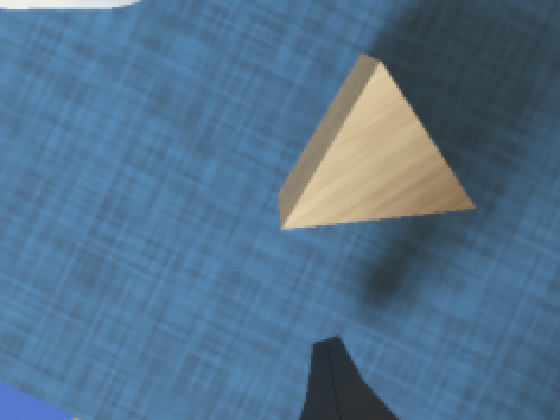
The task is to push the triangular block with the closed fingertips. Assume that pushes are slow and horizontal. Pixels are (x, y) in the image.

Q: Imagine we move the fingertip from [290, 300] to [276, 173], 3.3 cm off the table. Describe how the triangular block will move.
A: It slides, and turns clockwise by about 35° (seen from above).
